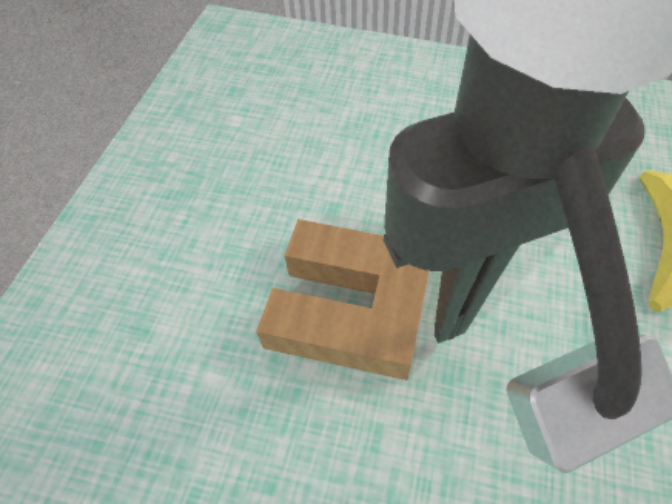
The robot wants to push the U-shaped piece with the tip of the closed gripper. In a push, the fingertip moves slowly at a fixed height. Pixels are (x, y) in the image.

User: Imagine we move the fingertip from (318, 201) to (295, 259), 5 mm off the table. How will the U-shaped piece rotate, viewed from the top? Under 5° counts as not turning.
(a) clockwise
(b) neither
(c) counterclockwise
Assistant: c
